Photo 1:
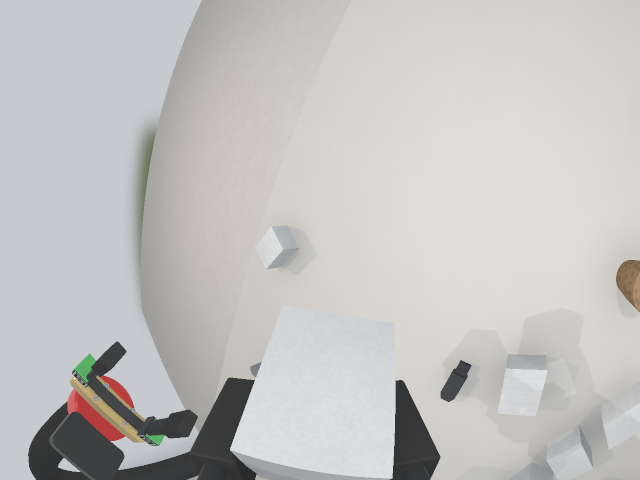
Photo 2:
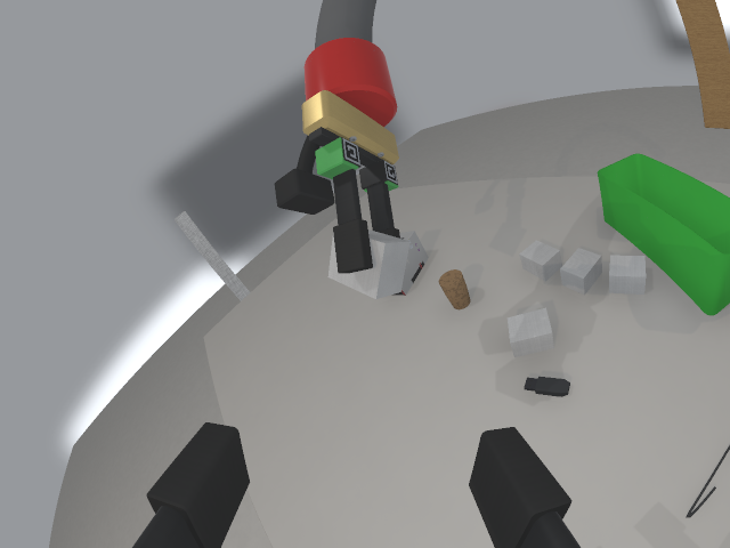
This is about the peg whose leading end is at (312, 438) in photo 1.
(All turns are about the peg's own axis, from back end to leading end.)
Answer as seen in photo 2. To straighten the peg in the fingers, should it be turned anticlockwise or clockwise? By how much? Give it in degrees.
Clockwise, 9°
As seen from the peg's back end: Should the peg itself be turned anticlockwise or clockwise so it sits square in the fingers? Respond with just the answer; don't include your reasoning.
Anticlockwise
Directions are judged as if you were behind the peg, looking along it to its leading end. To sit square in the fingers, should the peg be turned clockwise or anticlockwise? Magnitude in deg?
Anticlockwise, 9°
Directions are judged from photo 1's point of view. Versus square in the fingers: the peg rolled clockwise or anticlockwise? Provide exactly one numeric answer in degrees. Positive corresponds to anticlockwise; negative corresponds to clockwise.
-9
